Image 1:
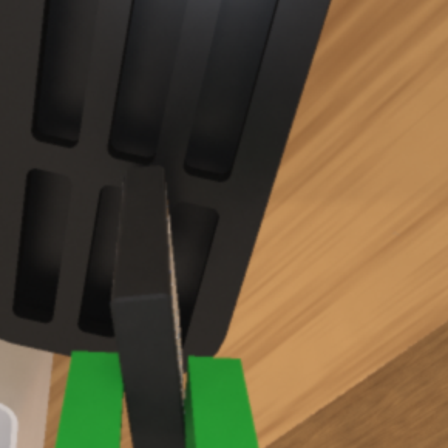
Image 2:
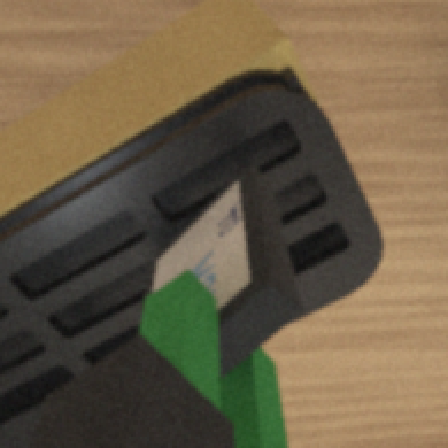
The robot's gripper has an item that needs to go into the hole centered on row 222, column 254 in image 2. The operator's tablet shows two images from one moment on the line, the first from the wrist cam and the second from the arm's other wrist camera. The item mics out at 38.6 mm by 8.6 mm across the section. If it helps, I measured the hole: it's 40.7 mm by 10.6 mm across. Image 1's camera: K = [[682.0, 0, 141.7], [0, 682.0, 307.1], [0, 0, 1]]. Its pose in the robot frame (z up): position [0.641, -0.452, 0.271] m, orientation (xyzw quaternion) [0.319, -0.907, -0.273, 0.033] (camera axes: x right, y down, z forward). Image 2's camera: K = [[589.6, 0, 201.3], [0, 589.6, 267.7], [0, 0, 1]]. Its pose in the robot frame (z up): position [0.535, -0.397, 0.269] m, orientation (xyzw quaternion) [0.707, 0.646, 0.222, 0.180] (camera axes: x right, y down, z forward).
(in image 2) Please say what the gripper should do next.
Swing the item's back end 4° to the right and 5° away from the viewer, pivoting on its leading end. Twist it 17° clockwise, as seen from its back end. Shift the item 0.012 m to the right and 0.006 m away from the viewer. Then slide it straight in.

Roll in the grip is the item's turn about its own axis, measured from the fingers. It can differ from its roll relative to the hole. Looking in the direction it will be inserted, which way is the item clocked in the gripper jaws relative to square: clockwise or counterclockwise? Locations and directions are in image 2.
Counterclockwise

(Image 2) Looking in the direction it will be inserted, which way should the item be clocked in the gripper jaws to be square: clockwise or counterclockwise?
Clockwise
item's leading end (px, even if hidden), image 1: (153, 249)
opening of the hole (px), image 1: (109, 266)
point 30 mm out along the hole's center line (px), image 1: (86, 335)
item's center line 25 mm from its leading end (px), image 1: (153, 303)
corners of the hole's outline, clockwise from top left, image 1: (101, 183), (147, 193), (117, 339), (76, 330)
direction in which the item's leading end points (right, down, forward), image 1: [0.01, -0.49, 0.87]
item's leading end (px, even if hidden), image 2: (208, 224)
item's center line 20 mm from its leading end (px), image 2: (208, 261)
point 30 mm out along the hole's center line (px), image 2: (275, 284)
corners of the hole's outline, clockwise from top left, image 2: (181, 243), (314, 170), (329, 201), (200, 270)
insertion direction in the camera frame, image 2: [-0.08, -0.54, 0.84]
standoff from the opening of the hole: 0.006 m
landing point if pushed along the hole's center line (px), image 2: (206, 214)
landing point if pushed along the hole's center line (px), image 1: (155, 238)

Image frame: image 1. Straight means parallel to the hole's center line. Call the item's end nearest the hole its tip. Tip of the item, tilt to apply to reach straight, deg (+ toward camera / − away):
3°

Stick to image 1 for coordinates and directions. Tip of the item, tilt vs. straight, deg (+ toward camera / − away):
-3°
